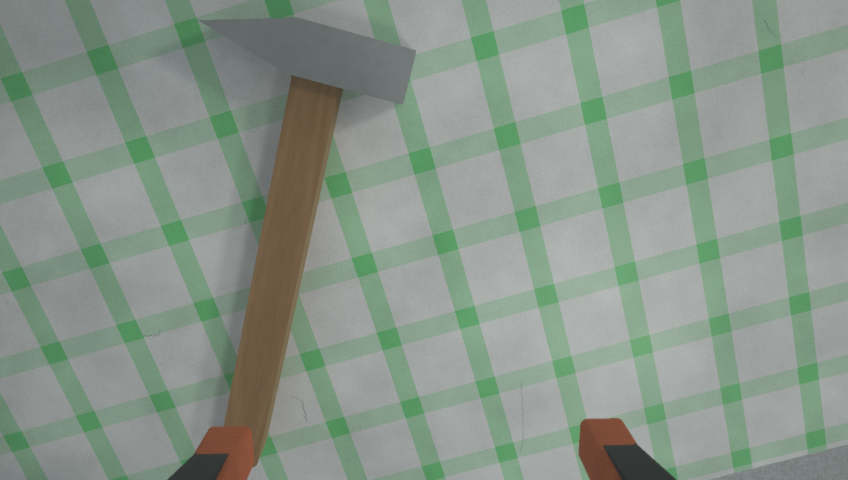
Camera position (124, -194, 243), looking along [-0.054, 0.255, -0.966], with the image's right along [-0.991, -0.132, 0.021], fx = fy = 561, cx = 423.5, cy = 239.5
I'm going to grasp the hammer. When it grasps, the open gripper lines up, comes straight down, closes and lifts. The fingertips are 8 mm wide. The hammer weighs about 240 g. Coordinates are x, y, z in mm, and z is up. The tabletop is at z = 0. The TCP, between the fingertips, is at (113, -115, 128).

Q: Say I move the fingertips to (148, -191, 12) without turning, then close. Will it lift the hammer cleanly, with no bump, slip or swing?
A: Yes.
